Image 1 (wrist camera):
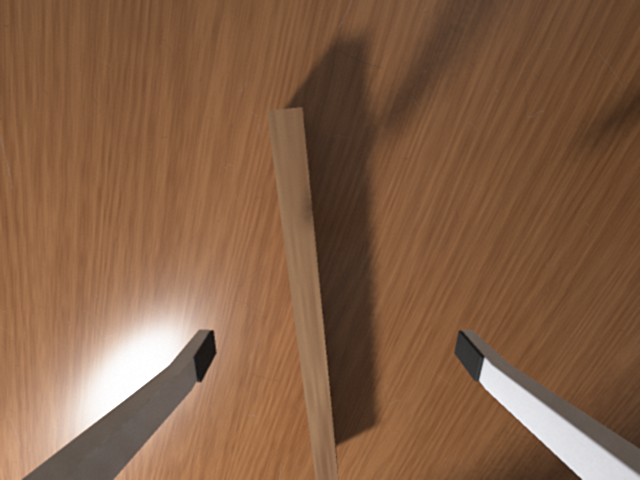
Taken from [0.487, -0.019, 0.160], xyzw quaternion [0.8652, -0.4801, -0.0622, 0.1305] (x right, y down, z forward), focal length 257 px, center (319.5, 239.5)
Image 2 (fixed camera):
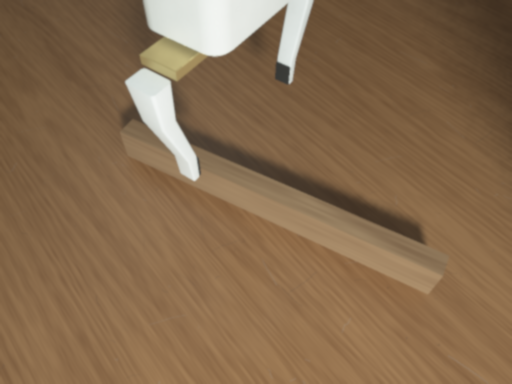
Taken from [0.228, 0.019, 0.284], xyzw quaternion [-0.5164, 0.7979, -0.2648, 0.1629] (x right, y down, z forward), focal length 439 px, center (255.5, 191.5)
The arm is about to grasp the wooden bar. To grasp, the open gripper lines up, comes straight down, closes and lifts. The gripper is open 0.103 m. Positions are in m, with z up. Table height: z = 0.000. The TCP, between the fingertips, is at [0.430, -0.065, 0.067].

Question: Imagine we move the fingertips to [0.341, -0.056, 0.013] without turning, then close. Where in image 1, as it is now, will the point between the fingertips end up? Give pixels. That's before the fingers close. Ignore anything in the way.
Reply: [252, 374]

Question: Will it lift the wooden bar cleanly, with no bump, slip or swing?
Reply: No.
